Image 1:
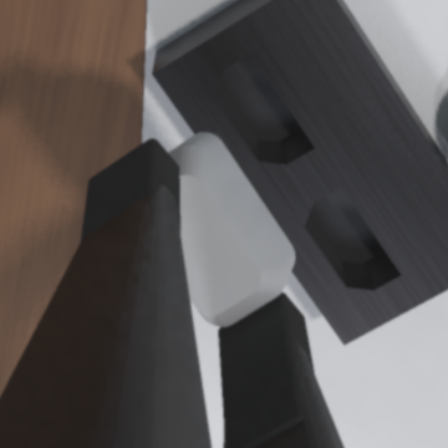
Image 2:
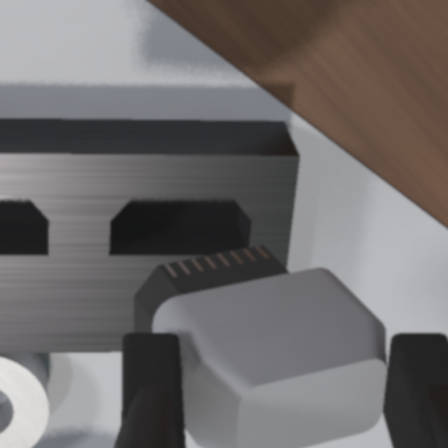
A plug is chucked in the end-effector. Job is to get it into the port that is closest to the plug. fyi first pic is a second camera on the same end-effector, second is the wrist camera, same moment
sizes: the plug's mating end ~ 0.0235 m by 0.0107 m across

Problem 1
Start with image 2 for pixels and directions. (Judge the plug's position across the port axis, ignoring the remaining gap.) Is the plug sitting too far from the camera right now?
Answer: No
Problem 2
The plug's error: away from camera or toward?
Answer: Toward the camera.
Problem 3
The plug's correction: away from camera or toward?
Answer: Away from the camera.
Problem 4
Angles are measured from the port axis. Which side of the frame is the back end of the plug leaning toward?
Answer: Right
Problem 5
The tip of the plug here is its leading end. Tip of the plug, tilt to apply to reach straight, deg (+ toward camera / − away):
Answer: -5°
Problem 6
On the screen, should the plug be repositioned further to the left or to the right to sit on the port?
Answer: It should be repositioned further to the left.
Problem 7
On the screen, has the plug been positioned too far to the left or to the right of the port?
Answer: It has been positioned too far to the right.
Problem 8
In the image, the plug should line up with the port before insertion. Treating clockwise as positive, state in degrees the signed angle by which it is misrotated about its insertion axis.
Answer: -3°
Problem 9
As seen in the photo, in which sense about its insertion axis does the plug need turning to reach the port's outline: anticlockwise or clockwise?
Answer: clockwise
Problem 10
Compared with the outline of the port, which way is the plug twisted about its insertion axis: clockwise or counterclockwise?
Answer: It's twisted counterclockwise.
